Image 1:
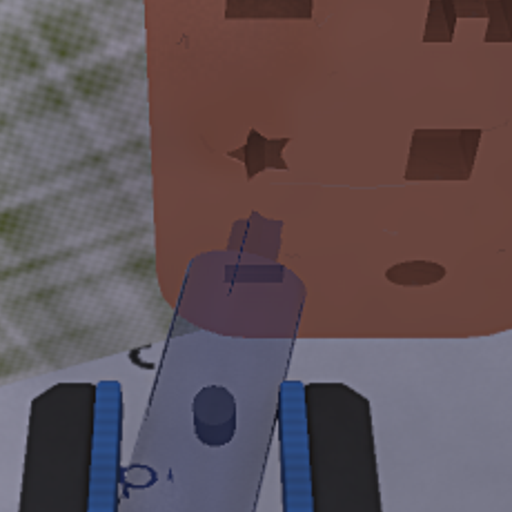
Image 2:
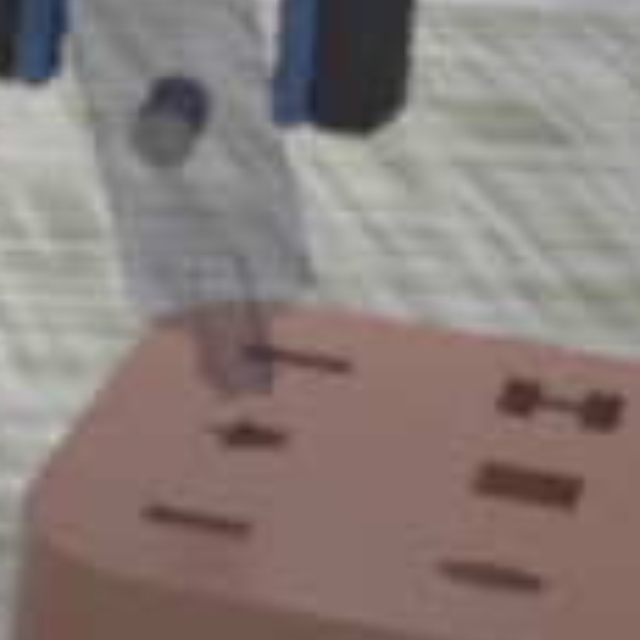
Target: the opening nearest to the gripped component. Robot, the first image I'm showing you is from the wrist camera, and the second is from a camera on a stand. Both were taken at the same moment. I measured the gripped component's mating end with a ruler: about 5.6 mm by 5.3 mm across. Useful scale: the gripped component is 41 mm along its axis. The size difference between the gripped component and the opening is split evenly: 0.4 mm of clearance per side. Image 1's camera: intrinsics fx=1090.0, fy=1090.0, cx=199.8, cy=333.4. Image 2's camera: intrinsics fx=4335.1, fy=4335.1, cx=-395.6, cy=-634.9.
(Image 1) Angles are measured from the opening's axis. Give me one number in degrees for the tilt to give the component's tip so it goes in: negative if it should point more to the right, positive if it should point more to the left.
+15°
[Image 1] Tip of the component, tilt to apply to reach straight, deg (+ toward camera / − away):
-12°
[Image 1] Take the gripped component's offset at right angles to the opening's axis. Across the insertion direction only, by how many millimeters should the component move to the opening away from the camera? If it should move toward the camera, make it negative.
-5.1 mm
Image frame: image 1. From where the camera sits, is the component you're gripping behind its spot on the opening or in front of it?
Behind
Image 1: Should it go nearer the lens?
Yes
